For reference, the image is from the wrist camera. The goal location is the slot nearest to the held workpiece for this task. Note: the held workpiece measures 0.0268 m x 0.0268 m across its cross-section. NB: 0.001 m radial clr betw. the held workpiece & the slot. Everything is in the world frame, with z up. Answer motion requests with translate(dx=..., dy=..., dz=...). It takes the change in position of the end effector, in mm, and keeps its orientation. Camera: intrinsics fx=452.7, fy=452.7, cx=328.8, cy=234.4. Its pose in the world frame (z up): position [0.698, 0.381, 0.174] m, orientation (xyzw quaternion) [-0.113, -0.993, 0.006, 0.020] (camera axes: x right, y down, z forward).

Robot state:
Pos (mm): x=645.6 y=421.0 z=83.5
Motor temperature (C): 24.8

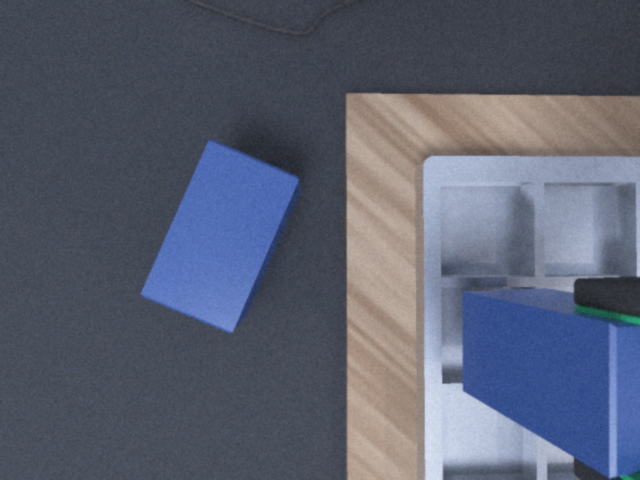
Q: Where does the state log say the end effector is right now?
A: x=645.6 y=421.0 z=83.5
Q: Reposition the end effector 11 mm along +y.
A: translate(dx=0.0, dy=11.0, dz=0.0)
